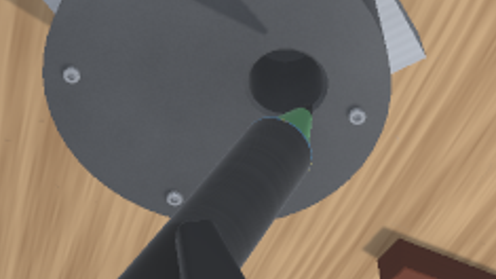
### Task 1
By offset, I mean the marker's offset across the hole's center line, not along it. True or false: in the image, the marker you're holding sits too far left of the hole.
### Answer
False
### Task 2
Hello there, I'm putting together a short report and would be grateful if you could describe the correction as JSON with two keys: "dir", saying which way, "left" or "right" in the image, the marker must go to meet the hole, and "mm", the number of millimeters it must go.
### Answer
{"dir": "left", "mm": 6}
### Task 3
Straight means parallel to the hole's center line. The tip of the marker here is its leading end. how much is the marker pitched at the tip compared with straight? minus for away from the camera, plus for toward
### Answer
-7°
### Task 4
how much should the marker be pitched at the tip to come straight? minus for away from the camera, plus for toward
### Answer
+7°
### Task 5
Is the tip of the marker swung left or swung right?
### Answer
It's swung right.
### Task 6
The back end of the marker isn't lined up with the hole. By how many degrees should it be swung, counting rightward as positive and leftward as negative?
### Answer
+21°
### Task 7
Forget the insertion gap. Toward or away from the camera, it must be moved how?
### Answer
Away from the camera
